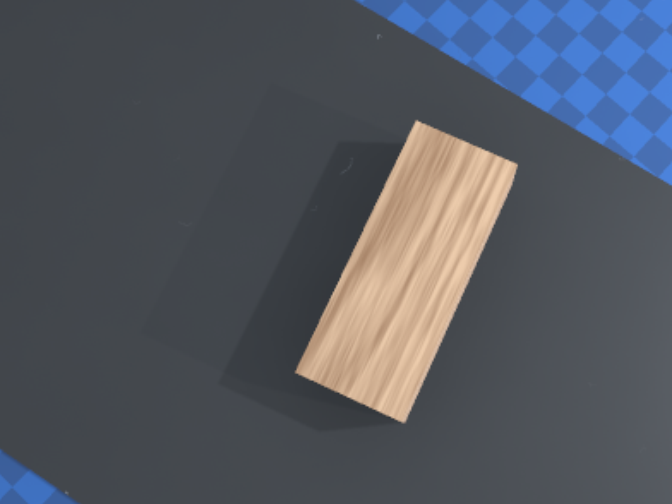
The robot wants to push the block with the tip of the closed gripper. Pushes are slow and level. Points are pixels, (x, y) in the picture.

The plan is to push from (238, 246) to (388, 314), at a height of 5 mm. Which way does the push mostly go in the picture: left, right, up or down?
right

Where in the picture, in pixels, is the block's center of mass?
(410, 272)

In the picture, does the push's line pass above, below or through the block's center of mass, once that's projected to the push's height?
Below it

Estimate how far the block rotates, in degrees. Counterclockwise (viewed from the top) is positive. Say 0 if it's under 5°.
20
